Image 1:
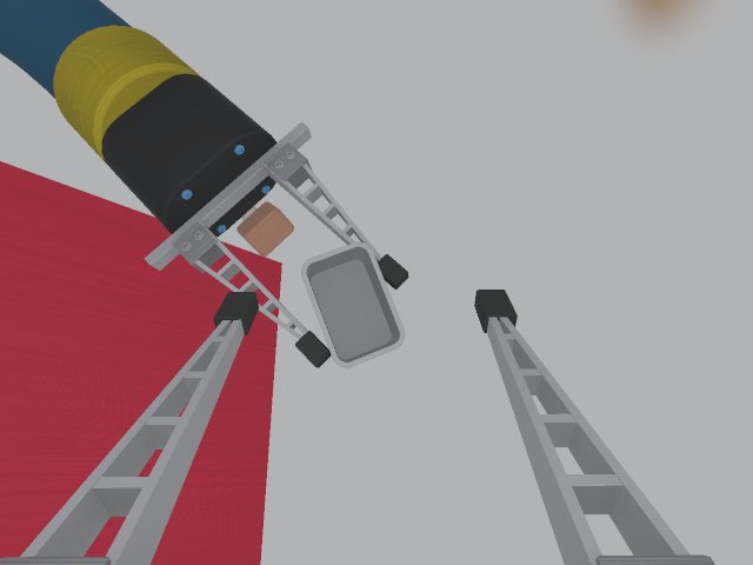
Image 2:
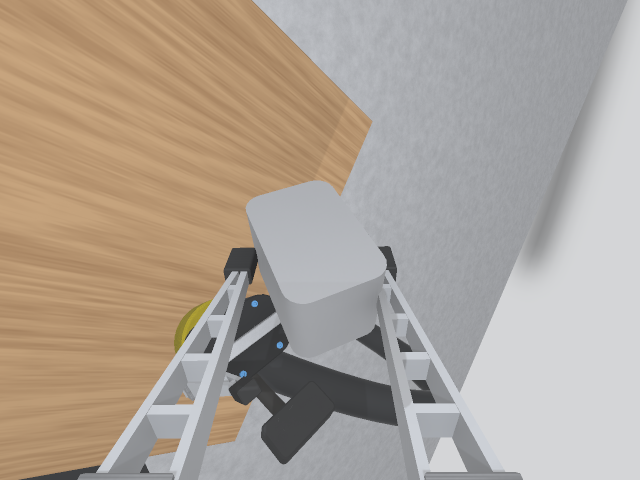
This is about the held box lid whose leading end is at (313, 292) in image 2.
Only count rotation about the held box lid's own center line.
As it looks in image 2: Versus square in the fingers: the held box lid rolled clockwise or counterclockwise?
counterclockwise
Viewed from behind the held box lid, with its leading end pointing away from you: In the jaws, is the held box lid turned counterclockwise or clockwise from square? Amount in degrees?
counterclockwise, 24 deg
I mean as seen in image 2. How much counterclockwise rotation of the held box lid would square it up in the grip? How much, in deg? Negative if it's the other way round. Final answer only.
-24
